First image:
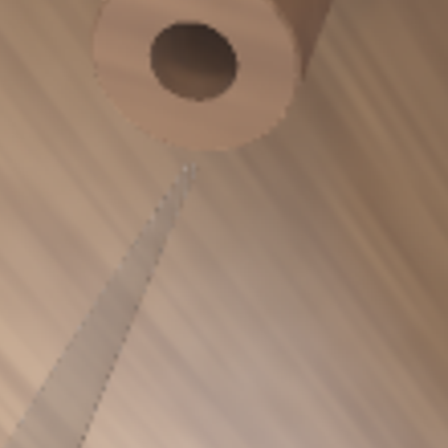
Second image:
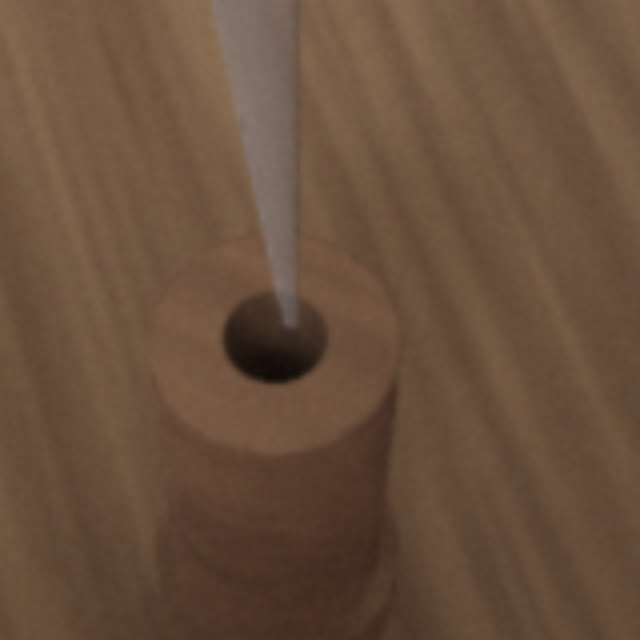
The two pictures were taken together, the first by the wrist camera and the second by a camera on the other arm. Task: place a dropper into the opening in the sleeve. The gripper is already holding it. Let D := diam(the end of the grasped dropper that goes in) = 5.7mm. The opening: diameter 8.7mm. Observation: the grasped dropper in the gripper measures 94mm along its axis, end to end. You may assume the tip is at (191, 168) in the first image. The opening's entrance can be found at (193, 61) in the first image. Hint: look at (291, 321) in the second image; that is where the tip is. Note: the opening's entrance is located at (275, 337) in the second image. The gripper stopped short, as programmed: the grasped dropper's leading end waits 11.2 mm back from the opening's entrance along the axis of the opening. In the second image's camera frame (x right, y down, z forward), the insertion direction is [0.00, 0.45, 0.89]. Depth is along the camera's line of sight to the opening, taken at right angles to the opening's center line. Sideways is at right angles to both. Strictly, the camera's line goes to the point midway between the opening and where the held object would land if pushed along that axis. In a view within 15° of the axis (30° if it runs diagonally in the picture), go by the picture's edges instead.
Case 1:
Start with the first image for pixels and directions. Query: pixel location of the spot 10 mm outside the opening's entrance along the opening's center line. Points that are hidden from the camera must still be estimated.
(165, 117)
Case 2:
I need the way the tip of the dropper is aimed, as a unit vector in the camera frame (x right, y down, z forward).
[0.13, -0.65, 0.75]
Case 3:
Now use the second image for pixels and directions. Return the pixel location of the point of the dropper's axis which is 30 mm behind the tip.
(264, 77)
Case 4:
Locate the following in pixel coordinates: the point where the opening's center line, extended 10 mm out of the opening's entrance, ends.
(274, 273)
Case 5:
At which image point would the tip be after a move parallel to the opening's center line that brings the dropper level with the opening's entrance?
(291, 391)
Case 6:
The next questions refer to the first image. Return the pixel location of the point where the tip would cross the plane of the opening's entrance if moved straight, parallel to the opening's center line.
(219, 104)
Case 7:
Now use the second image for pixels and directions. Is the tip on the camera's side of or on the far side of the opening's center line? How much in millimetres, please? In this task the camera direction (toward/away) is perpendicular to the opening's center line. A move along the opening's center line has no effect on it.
camera's side, 5.0 mm
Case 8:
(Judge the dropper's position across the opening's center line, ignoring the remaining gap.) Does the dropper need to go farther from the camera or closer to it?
Farther from the camera, by 5.0 mm.
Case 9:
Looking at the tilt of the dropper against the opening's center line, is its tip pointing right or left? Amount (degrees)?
right, 3.5 degrees
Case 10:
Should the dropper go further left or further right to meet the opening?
left
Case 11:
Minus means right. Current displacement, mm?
-1.3 mm
